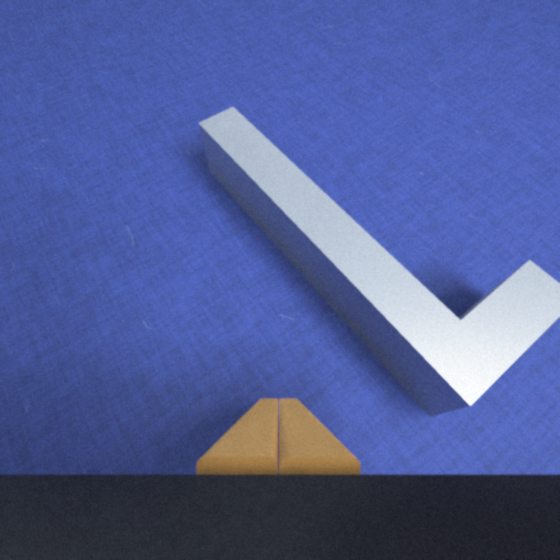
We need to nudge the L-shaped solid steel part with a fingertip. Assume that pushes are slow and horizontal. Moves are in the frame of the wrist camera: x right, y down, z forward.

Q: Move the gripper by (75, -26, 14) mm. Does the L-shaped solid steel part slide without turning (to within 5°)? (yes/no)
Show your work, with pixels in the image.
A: The push goes from (278, 413) to (491, 325).
In the image, it goes mostly right.
The center of mass is at (351, 257).
The push's line passes below the center of mass.
Pushing right, below the center of mass, turns it counterclockwise.
Answer: no
